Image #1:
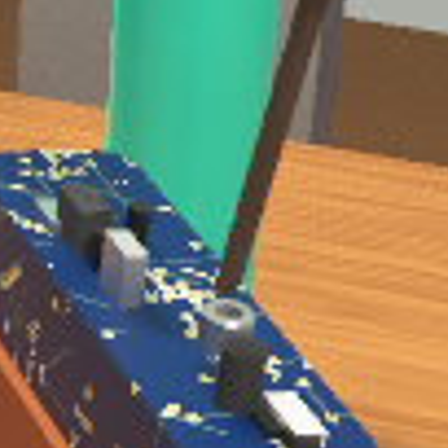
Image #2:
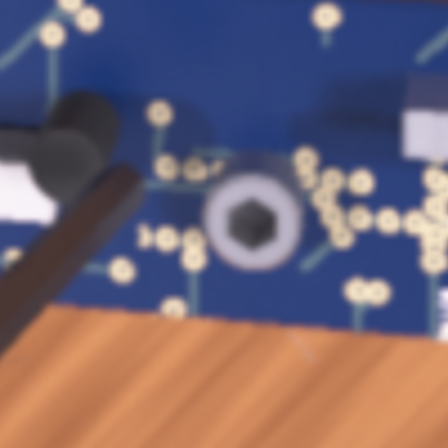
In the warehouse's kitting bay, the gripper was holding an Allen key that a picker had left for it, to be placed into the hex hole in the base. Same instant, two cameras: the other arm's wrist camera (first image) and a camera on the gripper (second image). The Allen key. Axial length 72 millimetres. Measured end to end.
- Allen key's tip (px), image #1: (225, 289)
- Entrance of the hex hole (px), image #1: (229, 311)
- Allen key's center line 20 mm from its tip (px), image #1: (262, 168)
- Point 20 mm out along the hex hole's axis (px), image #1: (253, 180)
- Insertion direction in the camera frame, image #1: [-0.22, 0.83, 0.52]
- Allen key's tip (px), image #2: (125, 184)
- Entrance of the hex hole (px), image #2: (251, 224)
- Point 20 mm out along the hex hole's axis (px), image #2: (227, 347)
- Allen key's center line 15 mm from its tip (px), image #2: (48, 264)
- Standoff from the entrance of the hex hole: 8.7 mm
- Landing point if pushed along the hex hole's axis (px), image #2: (141, 139)
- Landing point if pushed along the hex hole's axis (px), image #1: (215, 346)
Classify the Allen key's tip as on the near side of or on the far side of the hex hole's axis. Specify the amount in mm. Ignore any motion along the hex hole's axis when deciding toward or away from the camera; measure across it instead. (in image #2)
3.8 mm to the near side
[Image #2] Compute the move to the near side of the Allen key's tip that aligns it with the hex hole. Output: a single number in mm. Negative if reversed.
-3.8
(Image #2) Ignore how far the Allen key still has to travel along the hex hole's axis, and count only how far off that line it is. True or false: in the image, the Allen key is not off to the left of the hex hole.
False
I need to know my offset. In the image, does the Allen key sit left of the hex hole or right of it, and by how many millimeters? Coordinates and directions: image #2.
Left of it, 10.0 mm
